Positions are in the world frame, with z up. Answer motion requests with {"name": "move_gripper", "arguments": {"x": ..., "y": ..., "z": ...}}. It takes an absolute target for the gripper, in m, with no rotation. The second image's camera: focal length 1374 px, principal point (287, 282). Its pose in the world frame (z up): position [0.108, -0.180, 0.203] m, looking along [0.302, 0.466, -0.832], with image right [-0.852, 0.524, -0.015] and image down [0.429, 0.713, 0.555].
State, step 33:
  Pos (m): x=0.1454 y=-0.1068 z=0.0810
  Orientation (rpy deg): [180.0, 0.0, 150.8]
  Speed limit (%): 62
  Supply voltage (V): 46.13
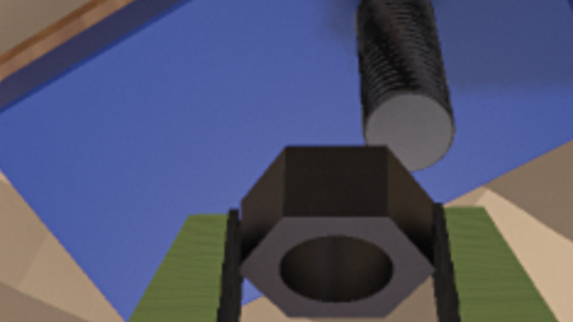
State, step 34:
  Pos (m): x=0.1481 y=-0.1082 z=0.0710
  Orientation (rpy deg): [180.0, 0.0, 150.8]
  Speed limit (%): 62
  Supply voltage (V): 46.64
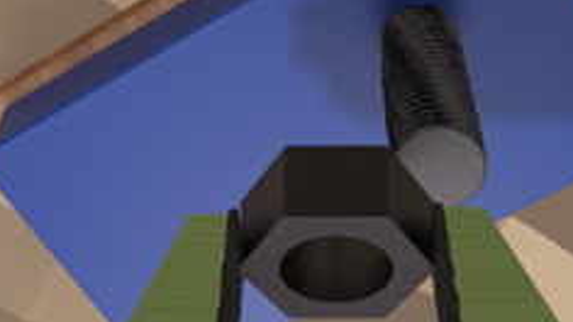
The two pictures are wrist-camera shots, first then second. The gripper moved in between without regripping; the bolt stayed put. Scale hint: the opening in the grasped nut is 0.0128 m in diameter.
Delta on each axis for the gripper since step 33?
x=0.0027 y=-0.0014 z=-0.0100
